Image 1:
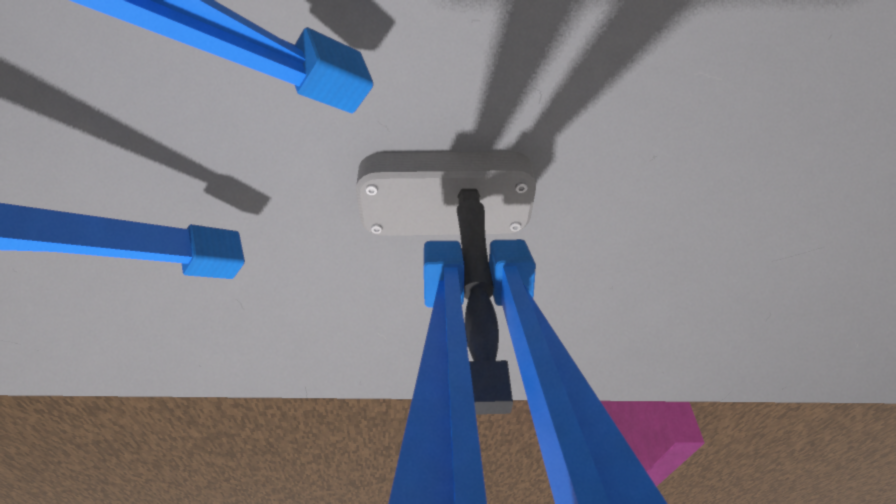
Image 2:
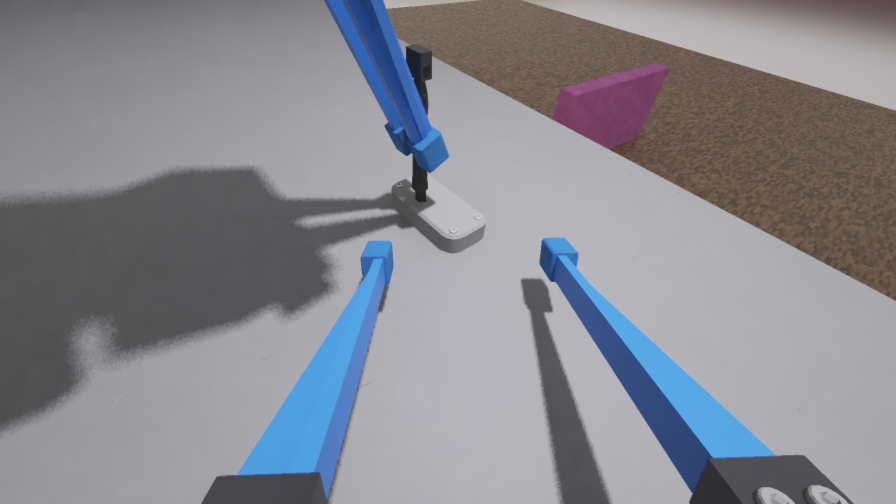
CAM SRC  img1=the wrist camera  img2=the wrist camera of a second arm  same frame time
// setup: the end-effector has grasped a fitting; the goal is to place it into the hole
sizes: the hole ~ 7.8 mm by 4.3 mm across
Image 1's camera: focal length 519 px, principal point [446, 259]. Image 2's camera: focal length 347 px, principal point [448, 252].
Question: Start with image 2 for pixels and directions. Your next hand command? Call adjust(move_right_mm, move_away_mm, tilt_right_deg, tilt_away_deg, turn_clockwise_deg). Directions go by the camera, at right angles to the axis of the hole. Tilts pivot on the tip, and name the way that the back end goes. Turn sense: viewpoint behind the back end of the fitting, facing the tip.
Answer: adjust(0.0, 0.0, 0, 0, 0)
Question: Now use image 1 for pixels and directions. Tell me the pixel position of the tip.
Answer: [469, 195]
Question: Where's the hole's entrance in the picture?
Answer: [468, 193]
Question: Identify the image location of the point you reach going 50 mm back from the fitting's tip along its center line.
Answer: [480, 319]
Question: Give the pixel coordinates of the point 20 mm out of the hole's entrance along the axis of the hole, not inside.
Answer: [472, 236]
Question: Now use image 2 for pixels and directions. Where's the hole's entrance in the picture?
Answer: [420, 199]
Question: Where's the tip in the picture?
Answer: [420, 197]
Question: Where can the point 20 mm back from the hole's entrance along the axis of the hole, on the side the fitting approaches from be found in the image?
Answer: [419, 168]
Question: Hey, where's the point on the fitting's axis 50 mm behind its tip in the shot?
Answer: [419, 109]
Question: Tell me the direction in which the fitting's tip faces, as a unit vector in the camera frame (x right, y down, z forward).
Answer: [-0.05, 0.70, 0.72]
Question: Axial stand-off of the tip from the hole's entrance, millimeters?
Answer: 1 mm
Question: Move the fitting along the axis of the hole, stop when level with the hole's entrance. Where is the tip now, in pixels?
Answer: [420, 199]
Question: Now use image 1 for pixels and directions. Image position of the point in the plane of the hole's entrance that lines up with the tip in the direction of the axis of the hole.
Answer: [468, 193]
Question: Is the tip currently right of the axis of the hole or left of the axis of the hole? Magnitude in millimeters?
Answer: 0 mm
